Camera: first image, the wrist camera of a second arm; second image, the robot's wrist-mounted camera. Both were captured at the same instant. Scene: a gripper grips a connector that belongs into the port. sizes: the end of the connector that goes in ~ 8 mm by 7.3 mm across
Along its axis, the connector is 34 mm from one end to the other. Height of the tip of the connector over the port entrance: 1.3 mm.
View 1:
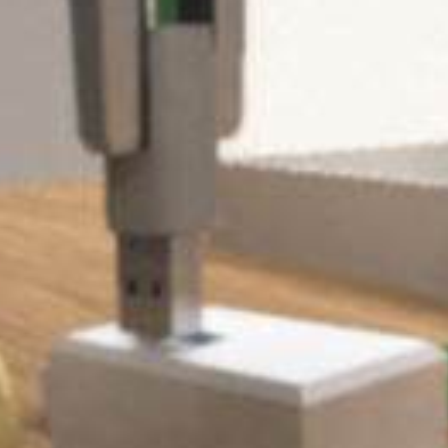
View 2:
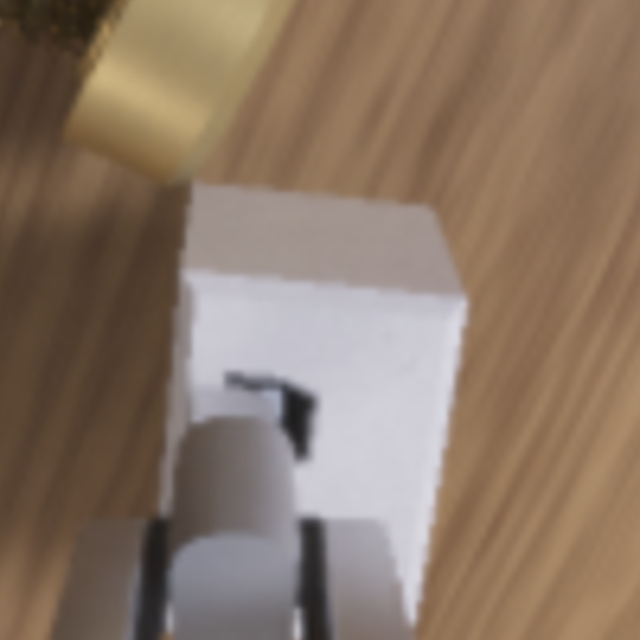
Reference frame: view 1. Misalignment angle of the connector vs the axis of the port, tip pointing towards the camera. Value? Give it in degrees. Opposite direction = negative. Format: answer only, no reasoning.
1

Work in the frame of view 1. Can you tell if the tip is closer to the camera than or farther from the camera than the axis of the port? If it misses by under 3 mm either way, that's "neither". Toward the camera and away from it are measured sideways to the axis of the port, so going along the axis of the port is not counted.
neither

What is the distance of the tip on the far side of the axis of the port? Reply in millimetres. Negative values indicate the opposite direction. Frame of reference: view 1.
-2.3
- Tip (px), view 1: [165, 332]
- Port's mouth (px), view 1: [183, 338]
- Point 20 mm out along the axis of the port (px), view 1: [179, 169]
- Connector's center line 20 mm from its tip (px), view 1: [160, 159]
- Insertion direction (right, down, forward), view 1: [0.04, 0.98, 0.22]
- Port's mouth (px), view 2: [268, 424]
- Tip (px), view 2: [235, 426]
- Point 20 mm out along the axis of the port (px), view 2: [269, 518]
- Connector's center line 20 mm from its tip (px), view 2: [234, 520]
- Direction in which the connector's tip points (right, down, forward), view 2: [-0.01, -0.43, 0.90]
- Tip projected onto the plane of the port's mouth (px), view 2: [235, 421]
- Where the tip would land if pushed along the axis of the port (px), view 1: [165, 343]

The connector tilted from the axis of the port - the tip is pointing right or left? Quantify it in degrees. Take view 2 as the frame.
0°
